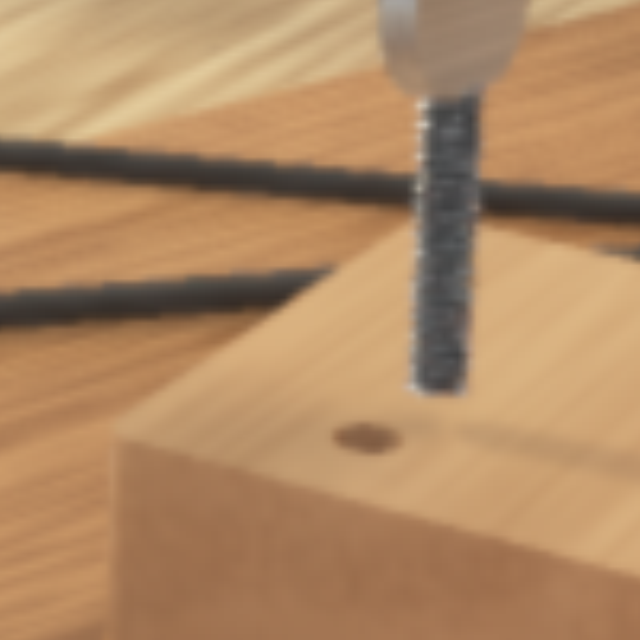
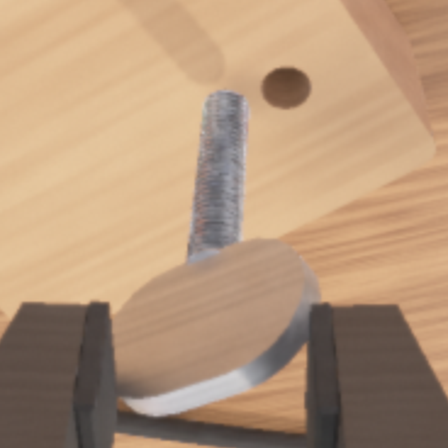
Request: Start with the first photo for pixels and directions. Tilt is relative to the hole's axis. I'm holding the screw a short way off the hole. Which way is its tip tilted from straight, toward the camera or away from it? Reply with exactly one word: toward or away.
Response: toward

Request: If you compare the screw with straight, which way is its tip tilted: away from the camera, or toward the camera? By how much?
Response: Toward the camera, 8 degrees

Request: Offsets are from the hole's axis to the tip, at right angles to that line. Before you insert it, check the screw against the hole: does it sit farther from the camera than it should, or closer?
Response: Farther

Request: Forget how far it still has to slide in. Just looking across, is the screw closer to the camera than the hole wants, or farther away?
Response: farther away

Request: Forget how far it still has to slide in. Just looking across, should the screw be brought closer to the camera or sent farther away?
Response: closer

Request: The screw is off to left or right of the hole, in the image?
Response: Right

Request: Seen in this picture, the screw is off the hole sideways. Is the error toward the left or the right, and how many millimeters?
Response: Toward the right, 5.9 mm

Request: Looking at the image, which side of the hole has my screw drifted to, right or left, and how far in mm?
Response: Right, 5.9 mm

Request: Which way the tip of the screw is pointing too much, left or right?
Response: It points too much to the right.

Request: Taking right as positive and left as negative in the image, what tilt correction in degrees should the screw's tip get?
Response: -2°
